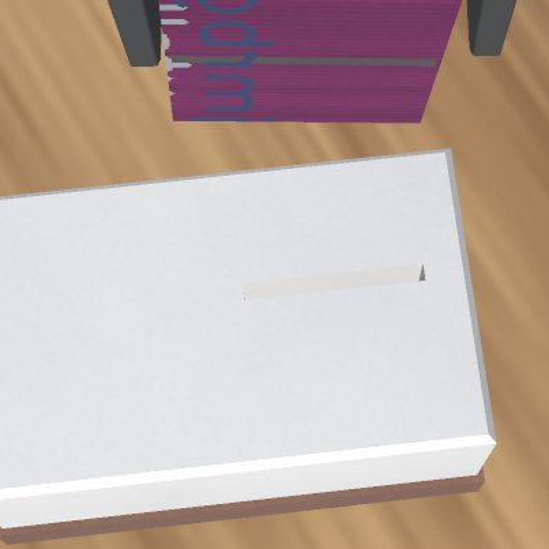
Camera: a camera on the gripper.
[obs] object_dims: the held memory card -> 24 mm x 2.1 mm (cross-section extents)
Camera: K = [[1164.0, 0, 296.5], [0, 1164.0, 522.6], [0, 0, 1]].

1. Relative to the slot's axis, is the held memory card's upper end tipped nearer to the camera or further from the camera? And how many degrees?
5 degrees nearer
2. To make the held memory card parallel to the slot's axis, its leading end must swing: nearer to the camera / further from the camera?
nearer
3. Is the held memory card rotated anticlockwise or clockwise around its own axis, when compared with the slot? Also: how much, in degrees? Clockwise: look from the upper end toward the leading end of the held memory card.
6 degrees clockwise
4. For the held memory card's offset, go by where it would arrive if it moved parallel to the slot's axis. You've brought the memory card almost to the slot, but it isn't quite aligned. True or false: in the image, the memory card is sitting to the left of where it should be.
True
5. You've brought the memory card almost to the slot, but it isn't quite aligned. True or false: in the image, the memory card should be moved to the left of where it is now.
False
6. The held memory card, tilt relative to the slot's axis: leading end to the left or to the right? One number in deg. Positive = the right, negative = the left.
-3
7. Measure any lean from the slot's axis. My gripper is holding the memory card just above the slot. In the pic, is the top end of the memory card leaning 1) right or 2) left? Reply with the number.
1
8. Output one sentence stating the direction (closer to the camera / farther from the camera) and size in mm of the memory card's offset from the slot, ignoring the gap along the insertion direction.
The memory card is 1.0 mm closer to the camera.
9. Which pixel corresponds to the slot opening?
(333, 281)
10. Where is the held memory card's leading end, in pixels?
(297, 112)
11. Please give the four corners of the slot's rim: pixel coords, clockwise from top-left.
(242, 283), (423, 263), (425, 280), (244, 300)
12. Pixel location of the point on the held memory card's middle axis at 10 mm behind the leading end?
(302, 60)
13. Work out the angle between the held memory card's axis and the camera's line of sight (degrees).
26
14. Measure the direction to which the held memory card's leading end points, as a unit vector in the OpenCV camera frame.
[-0.05, 0.12, 0.99]
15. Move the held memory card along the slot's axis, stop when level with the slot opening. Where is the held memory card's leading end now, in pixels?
(297, 287)
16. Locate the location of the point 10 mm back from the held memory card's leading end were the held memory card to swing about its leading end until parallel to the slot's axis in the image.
(296, 51)
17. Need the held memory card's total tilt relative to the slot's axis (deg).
6
